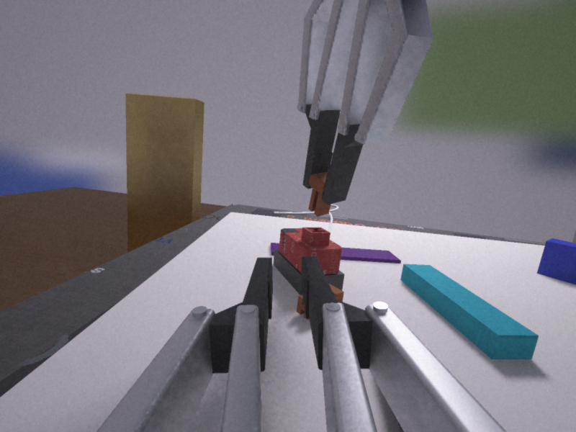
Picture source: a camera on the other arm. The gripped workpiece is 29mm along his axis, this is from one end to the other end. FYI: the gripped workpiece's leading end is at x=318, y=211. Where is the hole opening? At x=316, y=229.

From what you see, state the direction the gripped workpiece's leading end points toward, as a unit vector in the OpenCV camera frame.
[-0.13, 0.83, 0.55]
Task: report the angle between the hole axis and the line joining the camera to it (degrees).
76°
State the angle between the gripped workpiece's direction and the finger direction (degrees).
0°
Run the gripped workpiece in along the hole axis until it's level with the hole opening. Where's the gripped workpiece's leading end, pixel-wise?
x=316, y=229
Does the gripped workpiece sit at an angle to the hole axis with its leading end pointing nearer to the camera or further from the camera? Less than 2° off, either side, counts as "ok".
further
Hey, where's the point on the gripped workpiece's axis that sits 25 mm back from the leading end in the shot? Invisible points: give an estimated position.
x=324, y=182
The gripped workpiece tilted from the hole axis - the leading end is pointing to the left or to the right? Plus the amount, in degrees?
left, 5°
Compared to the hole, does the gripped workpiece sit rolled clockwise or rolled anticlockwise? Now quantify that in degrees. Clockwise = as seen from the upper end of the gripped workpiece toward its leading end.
Hard to tell from this view: somewhere between 4° clockwise and 28° anticlockwise. I'd look again from closer, or from another side.
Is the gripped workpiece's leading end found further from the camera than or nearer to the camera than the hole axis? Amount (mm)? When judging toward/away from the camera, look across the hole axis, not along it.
Can't tell exactly from this view: probably between 5.0 mm nearer and 8.0 mm further. I'd look again from closer, or from another side.
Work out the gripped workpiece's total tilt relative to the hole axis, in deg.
21°
